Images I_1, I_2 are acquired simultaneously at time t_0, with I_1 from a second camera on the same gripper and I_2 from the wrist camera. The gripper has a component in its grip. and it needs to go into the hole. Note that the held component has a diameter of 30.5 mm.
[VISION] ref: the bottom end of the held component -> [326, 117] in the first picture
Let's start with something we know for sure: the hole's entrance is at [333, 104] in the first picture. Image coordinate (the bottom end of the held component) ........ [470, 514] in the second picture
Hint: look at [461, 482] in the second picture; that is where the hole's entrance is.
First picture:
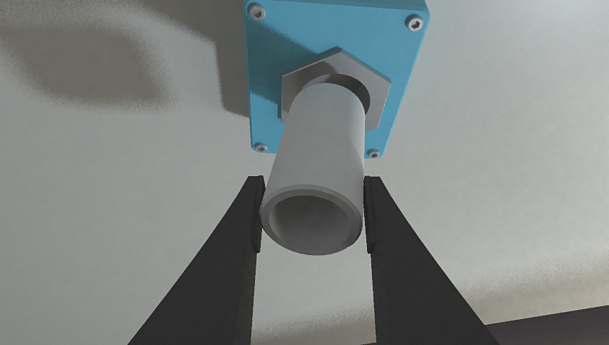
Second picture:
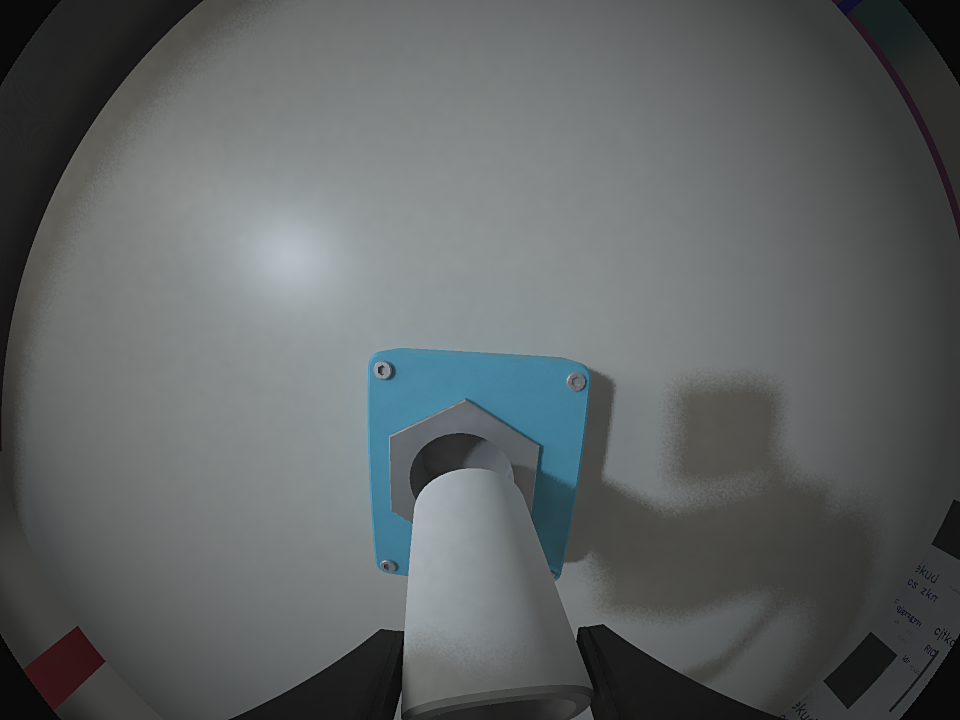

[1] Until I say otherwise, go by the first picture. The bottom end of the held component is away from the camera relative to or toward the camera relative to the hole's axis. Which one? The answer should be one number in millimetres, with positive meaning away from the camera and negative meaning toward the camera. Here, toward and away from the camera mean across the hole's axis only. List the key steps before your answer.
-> The first picture: tip at [326, 117], hole at [333, 104]
The second picture: tip at [470, 514], hole at [461, 482]
Let g be the gap along the axis, d the offset away from the first picture's camera, and s the offset to the right in the first picture
s ≈ -2.9 mm
In the first picture it looks 5.0 mm out along the axis: 0.65 g + 0.76 d + 0.01 s = 5.0
In the second picture it looks 8.4 mm out along the axis: 0.43 g - 0.87 d + 0.24 s = 8.4
Solving: g = 12.7 mm, d = -4.2 mm
Answer: -4.2
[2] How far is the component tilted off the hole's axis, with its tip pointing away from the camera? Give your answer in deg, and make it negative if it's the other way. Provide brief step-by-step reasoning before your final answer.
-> Tip at [326, 117]
50 mm back along its center line: [312, 206]
If it were straight, that would be at [330, 223]
The difference has a component of 15.4 px toward the camera
At about 1.74 px/mm, that's 15.4 / 1.74 = 8.9 mm
Its tail end leans asin(8.9 / 50) = 10° that way, so its tip points away from the camera
Answer: 10
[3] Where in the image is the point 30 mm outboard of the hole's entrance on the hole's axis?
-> [335, 155]
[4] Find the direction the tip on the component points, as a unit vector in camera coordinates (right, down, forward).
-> [0.13, -0.65, 0.75]
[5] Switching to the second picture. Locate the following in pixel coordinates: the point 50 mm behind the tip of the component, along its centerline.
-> [494, 685]
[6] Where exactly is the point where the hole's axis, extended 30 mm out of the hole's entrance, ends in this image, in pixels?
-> [451, 537]
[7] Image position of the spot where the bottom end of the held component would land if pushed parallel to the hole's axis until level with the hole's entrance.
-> [472, 494]
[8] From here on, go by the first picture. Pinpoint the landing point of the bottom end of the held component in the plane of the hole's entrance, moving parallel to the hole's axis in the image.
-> [326, 97]
